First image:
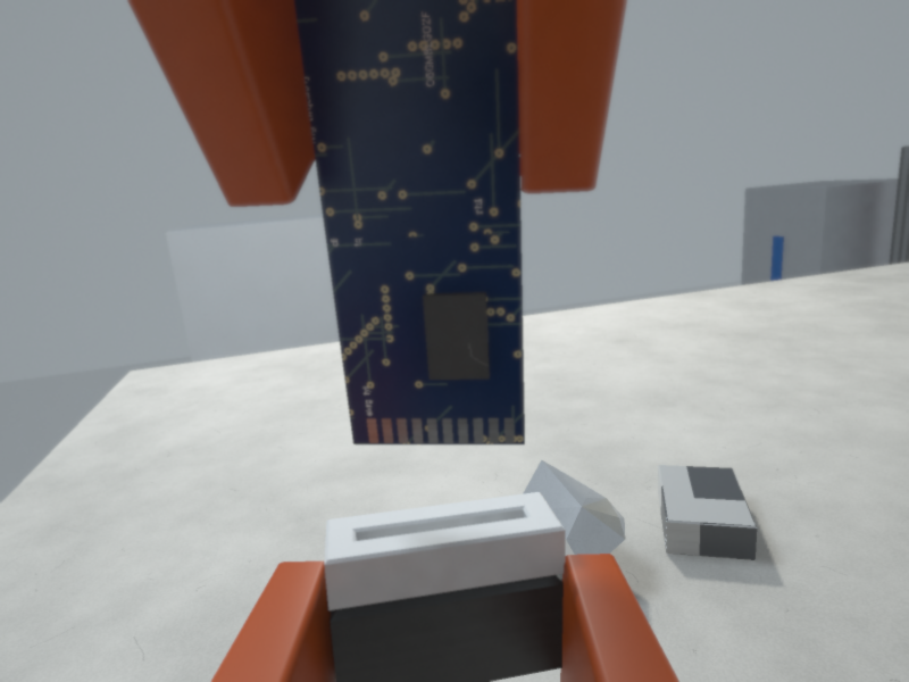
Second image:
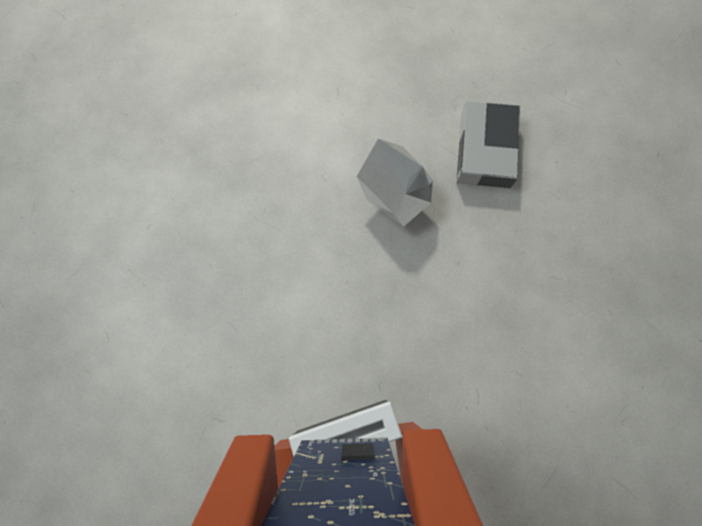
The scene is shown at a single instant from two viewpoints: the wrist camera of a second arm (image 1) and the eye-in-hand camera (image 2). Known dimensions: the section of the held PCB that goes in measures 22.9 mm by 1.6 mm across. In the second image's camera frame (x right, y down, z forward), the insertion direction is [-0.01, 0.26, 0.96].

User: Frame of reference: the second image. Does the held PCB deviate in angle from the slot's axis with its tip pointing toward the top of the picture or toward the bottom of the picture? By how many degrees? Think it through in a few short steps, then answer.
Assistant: Tip at (344,441)
50 mm back along its center line: (338,519)
If it were straight, that would be at (340,481)
The difference has a component of 38.2 px toward the bottom of the picture
At about 6.99 px/mm, that's 38.2 / 6.99 = 5.5 mm
Its tail end leans asin(5.5 / 50) = 6° that way, so its tip points toward the top of the picture
So: up, 6 degrees
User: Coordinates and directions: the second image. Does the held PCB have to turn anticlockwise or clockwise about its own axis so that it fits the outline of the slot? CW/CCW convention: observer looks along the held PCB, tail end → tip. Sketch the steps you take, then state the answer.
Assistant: Across its tip, its midline runs from (301,443) to (387,440)
Matched to the slot, that would run from (303,456) to (385,427)
So it's rolled about 17° clockwise
So: anticlockwise
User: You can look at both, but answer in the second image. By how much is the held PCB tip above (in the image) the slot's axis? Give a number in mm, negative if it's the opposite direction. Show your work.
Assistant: Tip at (344,441), slot at (345,438)
Gap along the axis ≈ 11.8 mm
Pushed straight in, it lands at (345,436)
Its miss has a component of 1.3 px toward the top of the picture
Scale that way ≈ 3.67 px/mm
Offset = 1.3 / 3.67 = 0.4 mm
So: +0.4
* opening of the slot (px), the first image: (442,522)
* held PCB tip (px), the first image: (438,442)
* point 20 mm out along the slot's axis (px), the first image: (436,384)
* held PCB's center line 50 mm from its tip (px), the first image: (406,21)
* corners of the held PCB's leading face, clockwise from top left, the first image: (356,439), (525,439), (525,445), (353,445)
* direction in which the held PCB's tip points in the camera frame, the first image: [0.05, 0.94, 0.34]
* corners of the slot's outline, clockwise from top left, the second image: (305,447), (382,420), (385,428), (307,456)
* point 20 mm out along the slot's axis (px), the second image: (344,447)
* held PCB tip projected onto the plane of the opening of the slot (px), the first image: (442,521)
